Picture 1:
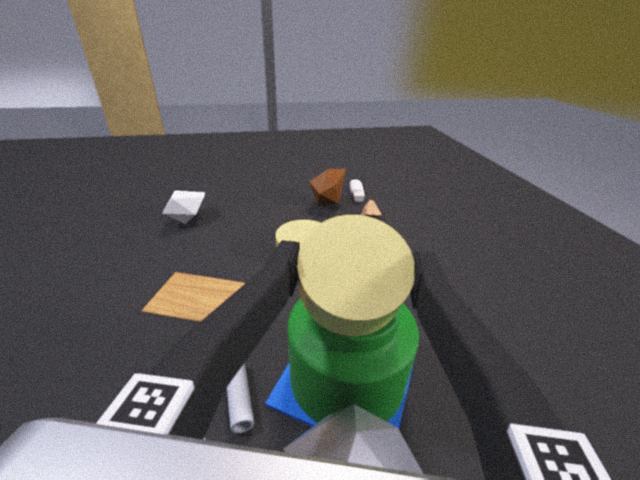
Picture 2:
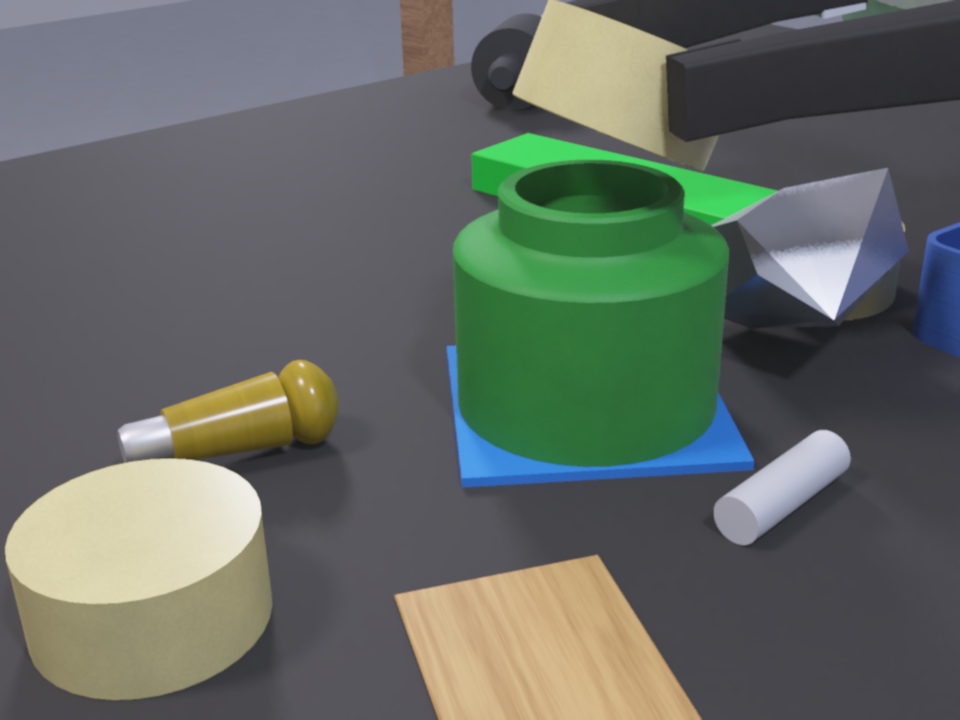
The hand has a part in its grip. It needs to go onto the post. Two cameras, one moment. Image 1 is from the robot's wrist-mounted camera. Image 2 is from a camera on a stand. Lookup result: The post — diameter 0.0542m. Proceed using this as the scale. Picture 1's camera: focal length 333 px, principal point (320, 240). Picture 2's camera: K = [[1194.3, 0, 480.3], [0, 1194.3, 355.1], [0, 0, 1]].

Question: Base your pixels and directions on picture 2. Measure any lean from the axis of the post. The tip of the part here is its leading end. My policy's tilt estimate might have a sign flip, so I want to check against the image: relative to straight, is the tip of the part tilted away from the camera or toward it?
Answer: The tip is tilted toward the camera.

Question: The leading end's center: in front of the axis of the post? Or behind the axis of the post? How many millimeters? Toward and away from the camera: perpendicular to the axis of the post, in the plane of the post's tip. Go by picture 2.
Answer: in front, 2.2 mm

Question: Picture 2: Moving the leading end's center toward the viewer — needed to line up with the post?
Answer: no

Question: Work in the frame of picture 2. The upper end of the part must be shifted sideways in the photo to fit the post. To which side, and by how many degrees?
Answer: Left, 21.1°

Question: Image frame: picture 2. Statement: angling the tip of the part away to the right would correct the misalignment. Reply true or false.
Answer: true

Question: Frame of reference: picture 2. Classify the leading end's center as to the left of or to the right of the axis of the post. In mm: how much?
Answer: right, 4.4 mm

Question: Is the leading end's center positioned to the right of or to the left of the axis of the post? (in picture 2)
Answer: right

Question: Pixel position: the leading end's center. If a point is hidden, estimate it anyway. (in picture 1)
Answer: (350, 284)

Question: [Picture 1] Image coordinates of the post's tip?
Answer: (355, 303)

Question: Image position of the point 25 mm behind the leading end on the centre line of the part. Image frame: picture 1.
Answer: (355, 264)

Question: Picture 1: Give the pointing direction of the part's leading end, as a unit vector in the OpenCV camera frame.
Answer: [-0.03, 0.51, 0.86]

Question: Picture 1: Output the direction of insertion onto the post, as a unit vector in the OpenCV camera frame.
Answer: [-0.02, 0.83, 0.56]

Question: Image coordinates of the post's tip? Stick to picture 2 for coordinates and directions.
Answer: (590, 186)

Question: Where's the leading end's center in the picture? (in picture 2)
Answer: (607, 132)

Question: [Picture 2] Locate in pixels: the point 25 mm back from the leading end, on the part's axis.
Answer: (642, 47)

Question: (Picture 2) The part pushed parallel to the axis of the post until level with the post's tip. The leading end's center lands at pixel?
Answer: (606, 189)

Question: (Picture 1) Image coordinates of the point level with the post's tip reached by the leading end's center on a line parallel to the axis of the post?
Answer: (348, 306)

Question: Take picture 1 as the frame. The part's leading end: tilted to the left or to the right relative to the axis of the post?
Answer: left

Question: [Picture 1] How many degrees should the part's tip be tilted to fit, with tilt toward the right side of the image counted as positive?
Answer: 4.0°

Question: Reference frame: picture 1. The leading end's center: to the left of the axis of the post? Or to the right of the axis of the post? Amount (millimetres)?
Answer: left, 3.8 mm
